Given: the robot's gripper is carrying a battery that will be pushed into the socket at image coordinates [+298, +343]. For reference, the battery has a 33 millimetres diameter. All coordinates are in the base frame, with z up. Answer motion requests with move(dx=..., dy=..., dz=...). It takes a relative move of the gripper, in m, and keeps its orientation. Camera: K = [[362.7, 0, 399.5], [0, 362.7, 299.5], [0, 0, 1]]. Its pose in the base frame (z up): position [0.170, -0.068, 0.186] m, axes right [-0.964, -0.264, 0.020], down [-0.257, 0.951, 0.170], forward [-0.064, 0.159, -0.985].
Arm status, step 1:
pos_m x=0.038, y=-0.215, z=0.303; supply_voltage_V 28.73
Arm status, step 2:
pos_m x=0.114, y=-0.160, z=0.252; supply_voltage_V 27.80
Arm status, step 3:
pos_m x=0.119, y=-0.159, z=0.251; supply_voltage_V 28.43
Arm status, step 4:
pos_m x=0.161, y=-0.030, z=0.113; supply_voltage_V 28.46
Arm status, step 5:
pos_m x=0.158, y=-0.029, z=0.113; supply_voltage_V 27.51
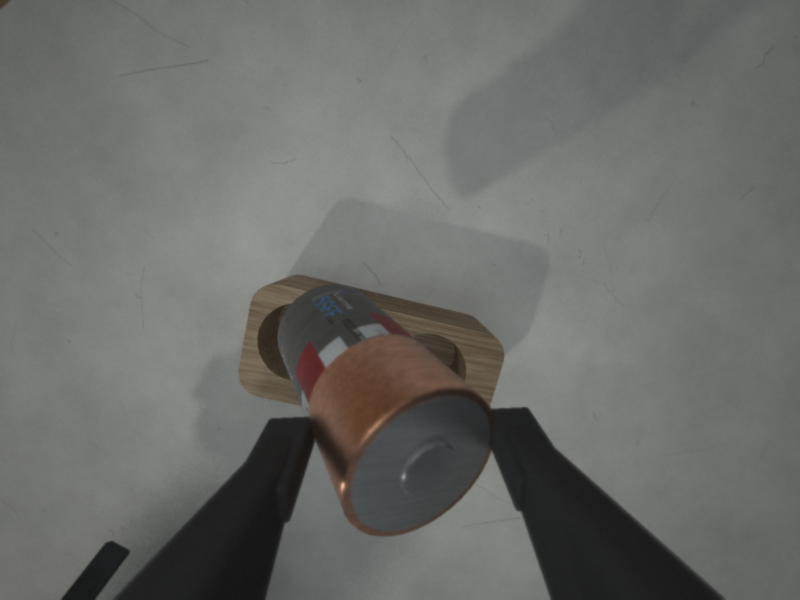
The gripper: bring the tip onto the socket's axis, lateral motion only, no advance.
move(dx=0.015, dy=0.018, dz=0.000)
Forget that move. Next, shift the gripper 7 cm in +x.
move(dx=0.070, dy=0.000, dz=0.000)
